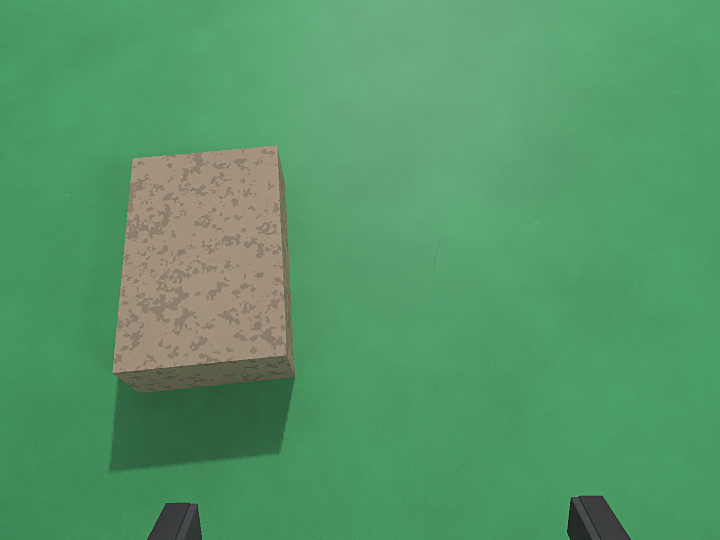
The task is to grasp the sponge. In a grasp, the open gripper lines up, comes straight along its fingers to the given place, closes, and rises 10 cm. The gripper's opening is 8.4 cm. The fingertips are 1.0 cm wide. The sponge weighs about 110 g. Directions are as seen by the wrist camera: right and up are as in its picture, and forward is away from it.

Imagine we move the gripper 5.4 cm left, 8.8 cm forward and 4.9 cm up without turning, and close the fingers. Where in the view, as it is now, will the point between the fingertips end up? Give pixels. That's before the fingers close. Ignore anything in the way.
(233, 291)

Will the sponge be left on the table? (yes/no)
no

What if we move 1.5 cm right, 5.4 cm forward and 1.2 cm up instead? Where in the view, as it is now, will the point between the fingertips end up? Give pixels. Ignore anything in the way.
(423, 409)

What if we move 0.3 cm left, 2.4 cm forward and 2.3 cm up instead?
(368, 393)

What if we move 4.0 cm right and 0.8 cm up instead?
(559, 481)

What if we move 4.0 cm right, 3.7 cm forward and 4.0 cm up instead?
(515, 327)

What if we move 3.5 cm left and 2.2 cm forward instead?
(249, 480)

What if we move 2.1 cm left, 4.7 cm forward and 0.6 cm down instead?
(309, 472)

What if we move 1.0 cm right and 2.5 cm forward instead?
(418, 478)
